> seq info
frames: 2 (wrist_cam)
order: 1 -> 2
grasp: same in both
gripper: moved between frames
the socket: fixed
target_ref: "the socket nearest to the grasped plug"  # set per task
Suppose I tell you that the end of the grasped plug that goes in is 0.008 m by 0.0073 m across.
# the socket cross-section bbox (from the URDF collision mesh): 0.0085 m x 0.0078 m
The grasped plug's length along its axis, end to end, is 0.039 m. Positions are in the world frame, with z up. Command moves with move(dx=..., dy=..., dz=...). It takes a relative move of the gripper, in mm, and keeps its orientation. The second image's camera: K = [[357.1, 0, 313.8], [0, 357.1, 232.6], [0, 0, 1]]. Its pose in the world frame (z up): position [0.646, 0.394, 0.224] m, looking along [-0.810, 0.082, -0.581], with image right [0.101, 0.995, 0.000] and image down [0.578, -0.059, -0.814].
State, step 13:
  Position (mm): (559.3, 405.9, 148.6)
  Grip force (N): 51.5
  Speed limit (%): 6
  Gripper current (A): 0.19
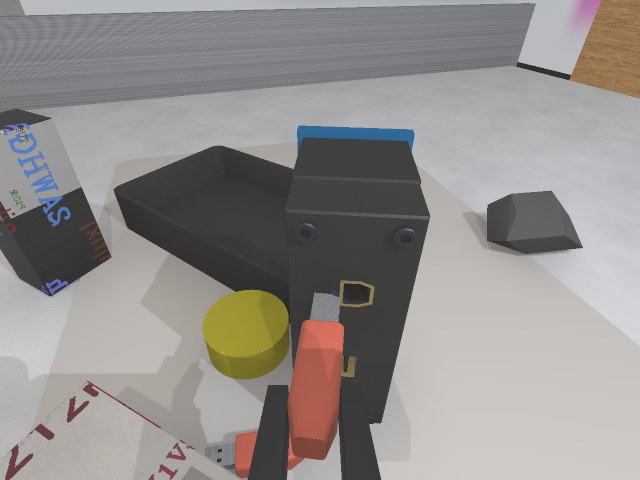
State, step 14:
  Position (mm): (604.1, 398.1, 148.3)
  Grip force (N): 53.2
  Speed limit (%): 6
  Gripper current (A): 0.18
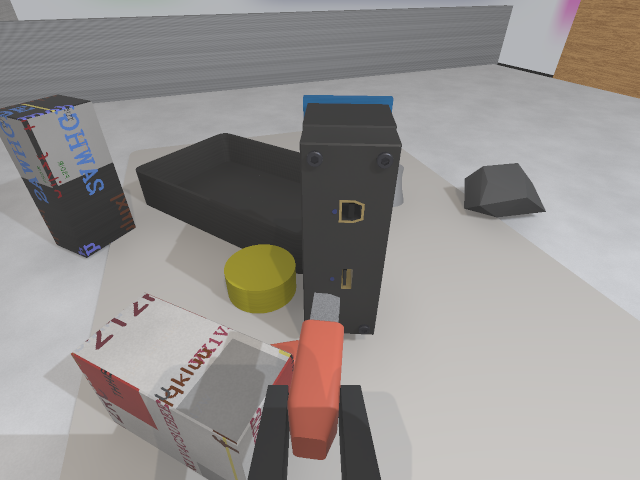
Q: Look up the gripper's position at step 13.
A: (559.3, 405.9, 148.6)
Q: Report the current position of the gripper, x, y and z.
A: (604.1, 398.1, 148.3)
